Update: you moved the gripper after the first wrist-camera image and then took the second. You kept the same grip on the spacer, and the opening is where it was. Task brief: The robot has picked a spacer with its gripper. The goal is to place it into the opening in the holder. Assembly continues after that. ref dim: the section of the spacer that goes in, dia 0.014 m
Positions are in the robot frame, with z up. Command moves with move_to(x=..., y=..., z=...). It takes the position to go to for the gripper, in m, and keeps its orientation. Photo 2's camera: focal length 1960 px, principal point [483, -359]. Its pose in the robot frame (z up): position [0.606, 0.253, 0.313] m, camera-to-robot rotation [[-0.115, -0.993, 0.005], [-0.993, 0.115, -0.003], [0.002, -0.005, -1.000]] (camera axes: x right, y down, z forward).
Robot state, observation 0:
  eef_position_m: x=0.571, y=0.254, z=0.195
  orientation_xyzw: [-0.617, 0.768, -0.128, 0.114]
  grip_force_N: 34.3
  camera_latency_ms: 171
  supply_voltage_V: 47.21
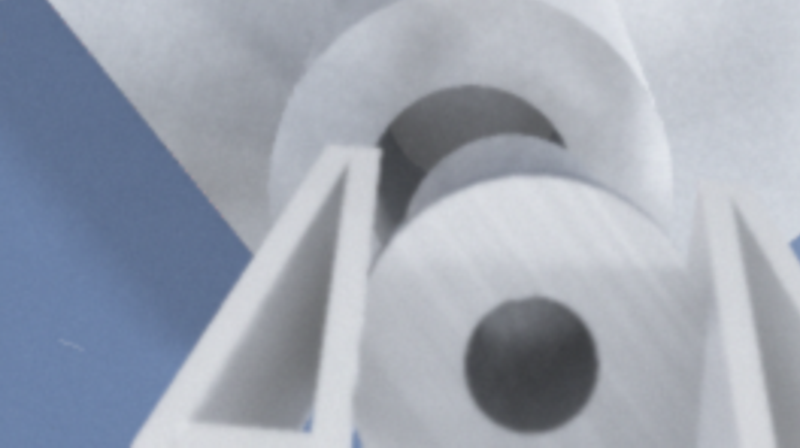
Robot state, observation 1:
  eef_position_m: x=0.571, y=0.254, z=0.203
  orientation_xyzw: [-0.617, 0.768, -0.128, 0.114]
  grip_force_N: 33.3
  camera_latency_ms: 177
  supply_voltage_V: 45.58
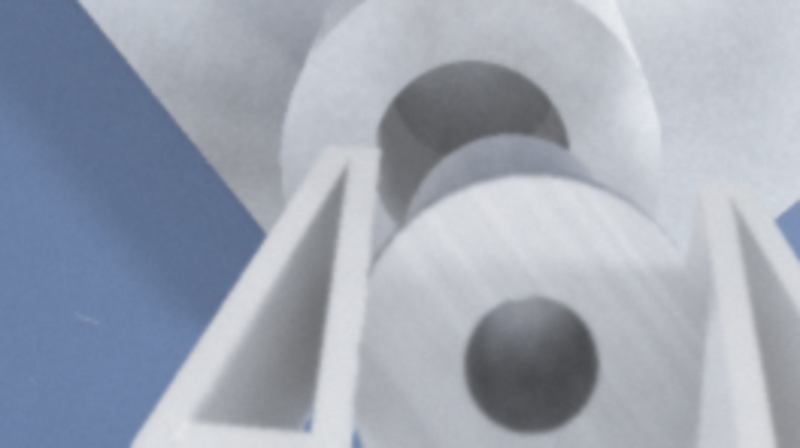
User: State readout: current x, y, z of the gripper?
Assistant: x=0.571, y=0.254, z=0.203
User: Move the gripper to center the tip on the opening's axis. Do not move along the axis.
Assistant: move_to(x=0.572, y=0.257, z=0.203)
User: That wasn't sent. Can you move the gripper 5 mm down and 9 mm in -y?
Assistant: move_to(x=0.571, y=0.245, z=0.198)
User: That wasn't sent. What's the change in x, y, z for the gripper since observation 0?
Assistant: x=0.000, y=0.000, z=0.008
